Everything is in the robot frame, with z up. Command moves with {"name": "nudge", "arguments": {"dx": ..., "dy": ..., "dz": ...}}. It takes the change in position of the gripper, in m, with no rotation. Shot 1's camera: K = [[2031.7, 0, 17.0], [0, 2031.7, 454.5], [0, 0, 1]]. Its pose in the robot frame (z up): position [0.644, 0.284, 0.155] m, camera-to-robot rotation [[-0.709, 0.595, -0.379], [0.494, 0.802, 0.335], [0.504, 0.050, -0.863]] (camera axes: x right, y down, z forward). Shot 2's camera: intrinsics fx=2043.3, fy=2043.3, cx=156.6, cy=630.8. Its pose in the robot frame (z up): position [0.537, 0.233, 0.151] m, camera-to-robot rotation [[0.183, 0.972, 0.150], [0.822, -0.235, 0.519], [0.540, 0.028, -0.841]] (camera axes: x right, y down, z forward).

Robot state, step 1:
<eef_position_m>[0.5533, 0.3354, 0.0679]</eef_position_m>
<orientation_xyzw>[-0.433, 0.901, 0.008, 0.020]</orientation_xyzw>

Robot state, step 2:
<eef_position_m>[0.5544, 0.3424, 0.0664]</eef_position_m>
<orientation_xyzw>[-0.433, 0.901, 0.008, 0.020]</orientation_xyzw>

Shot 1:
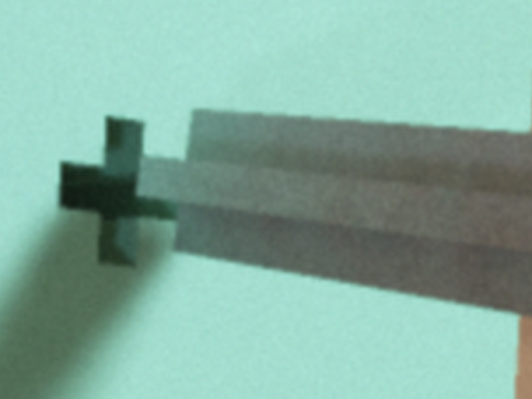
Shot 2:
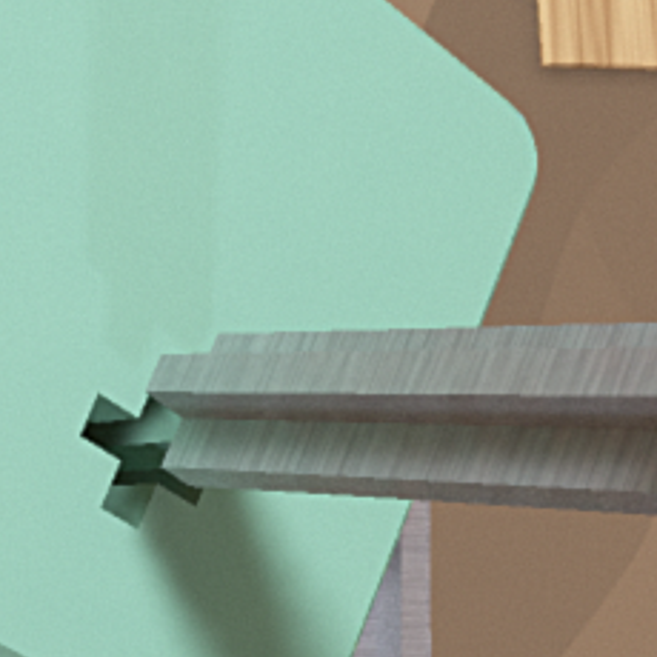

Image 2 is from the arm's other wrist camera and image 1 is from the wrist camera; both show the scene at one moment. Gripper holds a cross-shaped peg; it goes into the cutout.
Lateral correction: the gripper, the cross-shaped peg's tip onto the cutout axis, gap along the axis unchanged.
{"name": "nudge", "arguments": {"dx": 0.0031, "dy": -0.0014, "dz": 0.0000}}

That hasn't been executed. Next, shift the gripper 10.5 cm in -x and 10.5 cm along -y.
{"name": "nudge", "arguments": {"dx": -0.1050, "dy": -0.1050, "dz": 0.0000}}

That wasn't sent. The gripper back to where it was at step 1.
{"name": "nudge", "arguments": {"dx": -0.0011, "dy": -0.0070, "dz": 0.0015}}
